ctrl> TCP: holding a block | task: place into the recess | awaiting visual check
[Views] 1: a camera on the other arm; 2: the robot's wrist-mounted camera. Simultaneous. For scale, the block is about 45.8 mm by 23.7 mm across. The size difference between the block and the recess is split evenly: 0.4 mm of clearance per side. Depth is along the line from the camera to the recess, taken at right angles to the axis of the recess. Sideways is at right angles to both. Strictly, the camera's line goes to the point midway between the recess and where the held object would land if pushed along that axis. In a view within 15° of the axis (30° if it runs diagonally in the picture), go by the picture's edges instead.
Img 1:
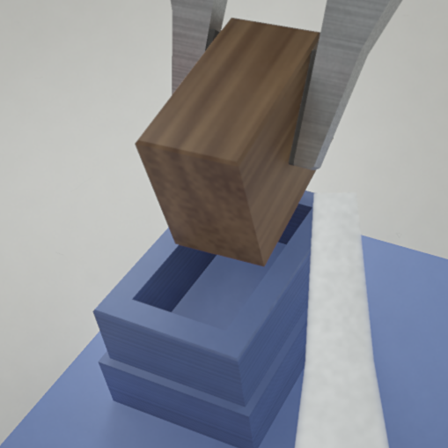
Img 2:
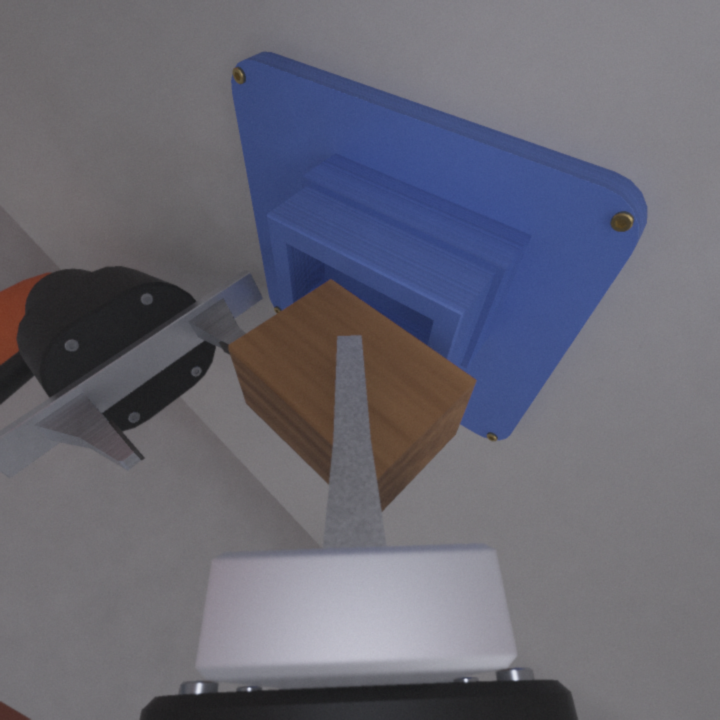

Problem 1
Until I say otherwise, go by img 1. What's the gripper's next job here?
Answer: Tilt the block's tail end 5.7° right and 7.0° away from the camera, pivoting on its leading end. Shift the block 9.3 mm left and 14.7 mm towards the camera. Then guide it straight in.
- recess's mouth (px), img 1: (228, 250)
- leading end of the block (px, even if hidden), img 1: (258, 190)
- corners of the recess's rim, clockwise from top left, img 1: (230, 184), (312, 207), (226, 330), (131, 299)
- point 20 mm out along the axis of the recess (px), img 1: (218, 184)
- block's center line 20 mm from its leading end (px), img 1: (244, 129)
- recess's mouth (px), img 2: (353, 311)
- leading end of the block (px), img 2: (394, 355)
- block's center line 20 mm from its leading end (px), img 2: (339, 400)
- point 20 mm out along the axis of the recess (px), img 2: (308, 357)
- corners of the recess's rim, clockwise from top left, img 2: (285, 243), (433, 320), (419, 377), (293, 305)
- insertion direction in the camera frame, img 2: [0.58, -0.64, 0.50]
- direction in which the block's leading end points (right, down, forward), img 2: [0.70, -0.55, 0.46]
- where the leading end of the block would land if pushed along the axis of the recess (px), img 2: (406, 340)
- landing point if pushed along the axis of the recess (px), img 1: (260, 208)
